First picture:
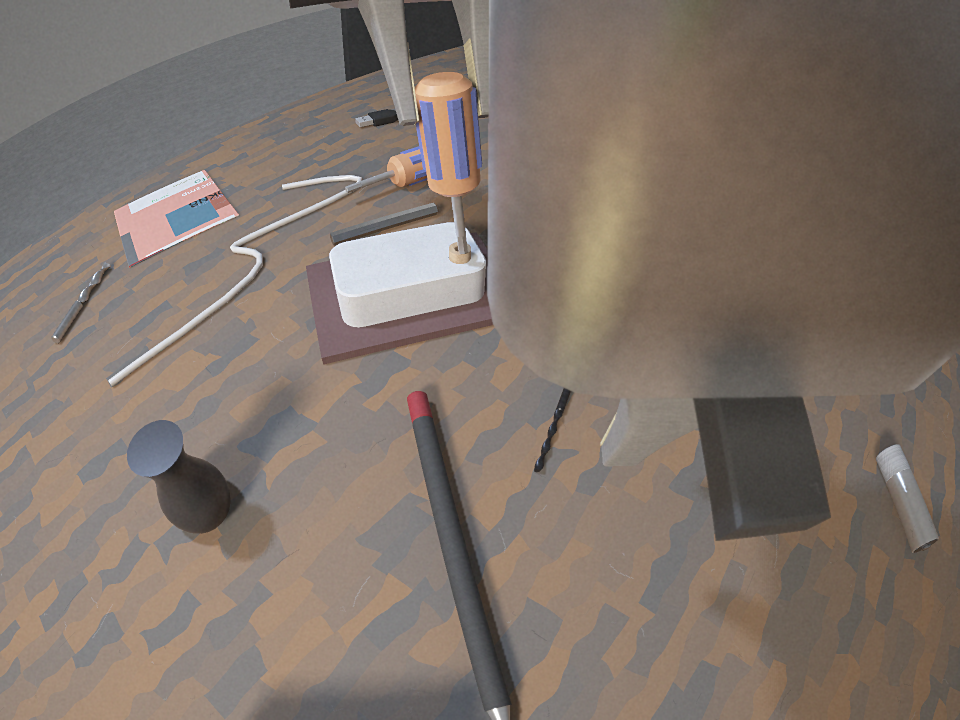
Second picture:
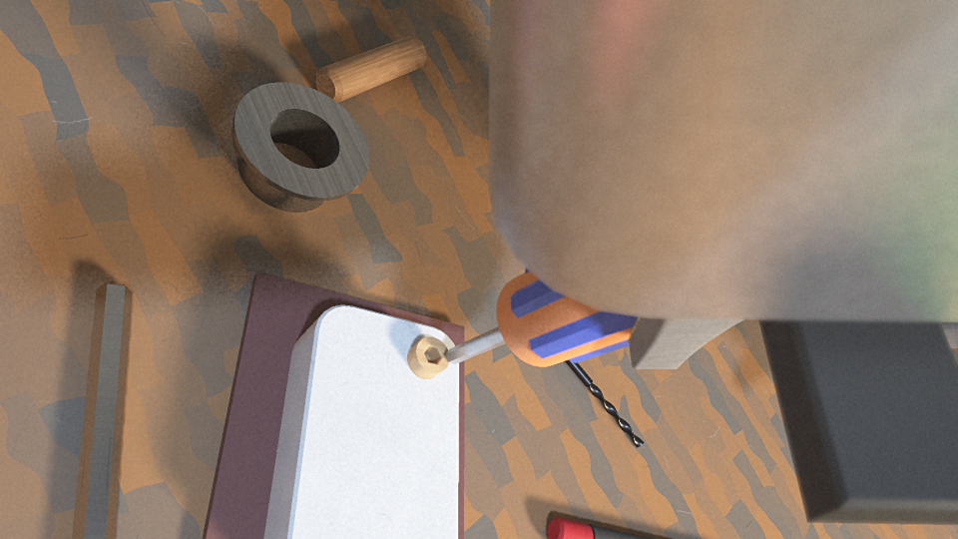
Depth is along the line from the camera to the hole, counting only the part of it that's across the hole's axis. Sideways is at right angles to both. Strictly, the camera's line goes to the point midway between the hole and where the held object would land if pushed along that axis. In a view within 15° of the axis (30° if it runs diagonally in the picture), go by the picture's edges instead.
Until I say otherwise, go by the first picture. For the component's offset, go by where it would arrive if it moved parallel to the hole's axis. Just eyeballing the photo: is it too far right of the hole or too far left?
It's too far right.

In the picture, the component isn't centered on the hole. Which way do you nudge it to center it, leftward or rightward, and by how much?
Leftward, 1.5 mm

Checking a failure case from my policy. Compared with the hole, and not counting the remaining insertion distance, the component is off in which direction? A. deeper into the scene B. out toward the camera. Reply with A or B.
B

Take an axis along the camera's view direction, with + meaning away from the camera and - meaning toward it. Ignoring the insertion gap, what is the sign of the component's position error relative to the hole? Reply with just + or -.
-

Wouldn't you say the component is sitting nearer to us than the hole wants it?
Yes

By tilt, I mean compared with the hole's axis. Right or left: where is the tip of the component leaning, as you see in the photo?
right

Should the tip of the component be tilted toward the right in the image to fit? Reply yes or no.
no

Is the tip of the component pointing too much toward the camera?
No

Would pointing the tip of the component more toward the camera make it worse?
No

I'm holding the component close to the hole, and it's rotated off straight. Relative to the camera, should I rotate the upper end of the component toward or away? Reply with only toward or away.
away
